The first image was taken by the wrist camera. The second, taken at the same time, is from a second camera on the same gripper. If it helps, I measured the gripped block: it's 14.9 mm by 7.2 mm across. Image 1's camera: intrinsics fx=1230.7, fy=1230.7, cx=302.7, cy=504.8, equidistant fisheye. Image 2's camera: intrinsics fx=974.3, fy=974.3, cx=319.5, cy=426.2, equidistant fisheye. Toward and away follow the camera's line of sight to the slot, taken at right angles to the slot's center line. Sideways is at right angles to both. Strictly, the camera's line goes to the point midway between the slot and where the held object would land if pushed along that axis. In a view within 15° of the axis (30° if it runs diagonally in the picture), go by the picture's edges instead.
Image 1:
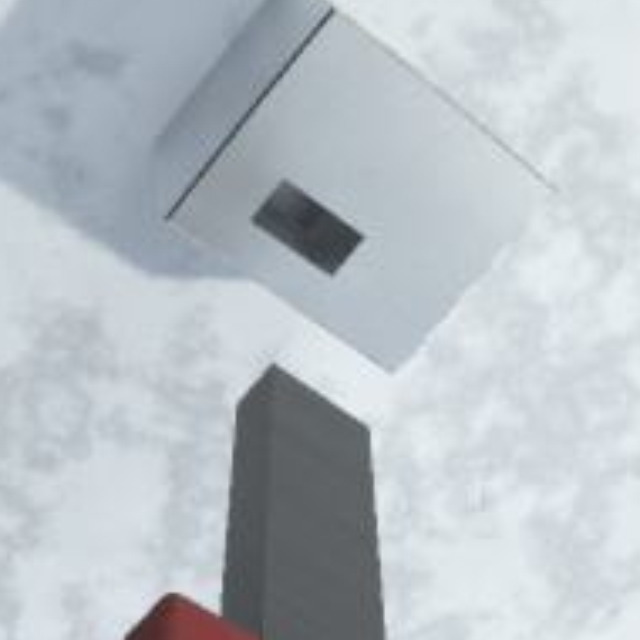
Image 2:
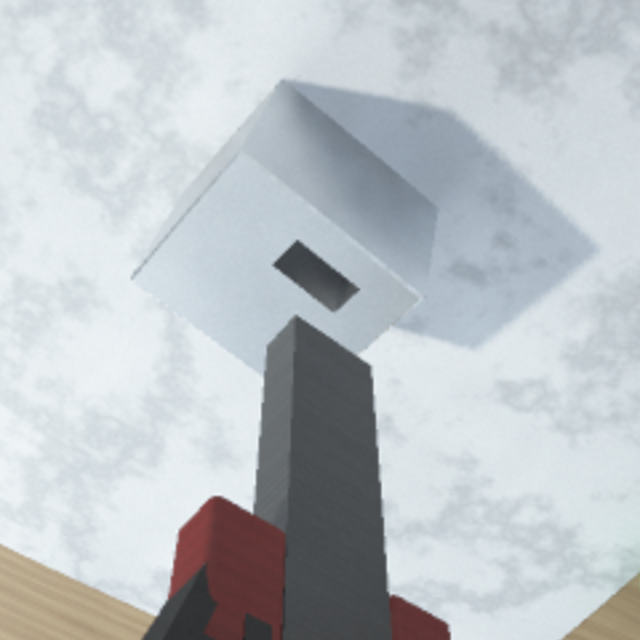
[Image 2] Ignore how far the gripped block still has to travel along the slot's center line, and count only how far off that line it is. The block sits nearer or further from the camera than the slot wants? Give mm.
Nearer, 11.3 mm.
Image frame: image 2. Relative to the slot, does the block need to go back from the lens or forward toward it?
Back from the lens, 11.3 mm.
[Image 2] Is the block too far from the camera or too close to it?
Too close to the camera, by 11.3 mm.
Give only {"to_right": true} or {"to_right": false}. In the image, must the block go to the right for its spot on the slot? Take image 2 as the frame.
{"to_right": false}
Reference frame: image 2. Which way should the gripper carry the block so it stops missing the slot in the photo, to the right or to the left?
It should carry it to the left.
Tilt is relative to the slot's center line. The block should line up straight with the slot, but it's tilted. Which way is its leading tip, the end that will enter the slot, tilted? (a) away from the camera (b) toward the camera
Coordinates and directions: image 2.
a
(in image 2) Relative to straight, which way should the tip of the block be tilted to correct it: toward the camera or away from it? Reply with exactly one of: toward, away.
toward
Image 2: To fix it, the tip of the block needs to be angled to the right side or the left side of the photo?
It needs to be angled to the right side.
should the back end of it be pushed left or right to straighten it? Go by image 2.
left
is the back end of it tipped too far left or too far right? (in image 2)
right
